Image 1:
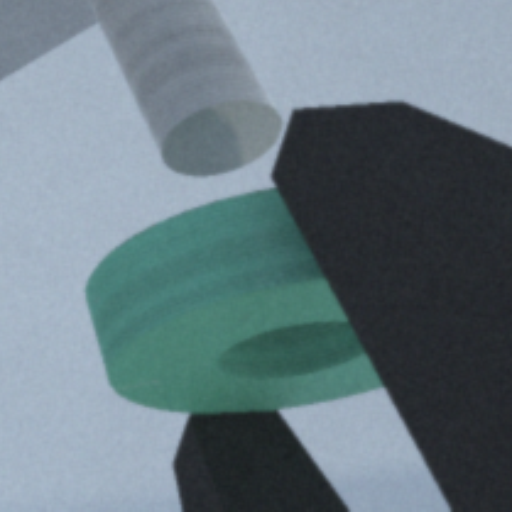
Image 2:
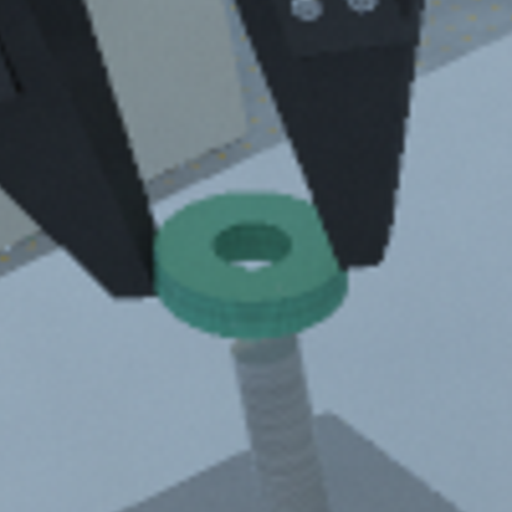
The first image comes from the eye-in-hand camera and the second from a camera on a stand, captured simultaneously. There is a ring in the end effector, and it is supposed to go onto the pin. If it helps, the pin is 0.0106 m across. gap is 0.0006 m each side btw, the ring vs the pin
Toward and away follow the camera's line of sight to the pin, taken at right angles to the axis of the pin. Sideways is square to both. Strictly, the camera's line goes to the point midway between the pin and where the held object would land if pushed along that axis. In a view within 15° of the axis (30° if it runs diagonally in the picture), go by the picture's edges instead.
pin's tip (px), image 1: [221, 139]
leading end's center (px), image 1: [263, 263]
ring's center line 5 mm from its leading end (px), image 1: [285, 322]
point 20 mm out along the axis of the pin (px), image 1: [326, 341]
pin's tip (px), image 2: [264, 345]
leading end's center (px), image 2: [252, 284]
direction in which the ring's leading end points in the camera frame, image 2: [-0.12, 0.80, 0.59]
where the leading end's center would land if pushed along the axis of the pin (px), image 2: [266, 351]
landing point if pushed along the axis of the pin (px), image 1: [203, 144]
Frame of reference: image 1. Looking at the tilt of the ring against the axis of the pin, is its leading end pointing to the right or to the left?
right
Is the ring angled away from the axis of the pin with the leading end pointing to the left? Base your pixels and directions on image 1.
no
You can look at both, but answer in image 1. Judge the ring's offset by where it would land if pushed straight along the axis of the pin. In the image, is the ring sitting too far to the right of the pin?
No
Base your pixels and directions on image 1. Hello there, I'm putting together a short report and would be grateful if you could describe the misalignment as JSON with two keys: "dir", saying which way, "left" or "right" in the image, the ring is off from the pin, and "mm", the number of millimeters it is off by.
{"dir": "left", "mm": 2}
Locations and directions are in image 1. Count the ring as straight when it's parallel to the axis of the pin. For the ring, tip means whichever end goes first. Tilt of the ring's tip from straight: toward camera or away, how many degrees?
Toward, 7.0°
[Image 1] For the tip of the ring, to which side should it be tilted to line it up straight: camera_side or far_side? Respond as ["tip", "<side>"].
["tip", "far_side"]
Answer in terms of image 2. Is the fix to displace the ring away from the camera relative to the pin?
Yes
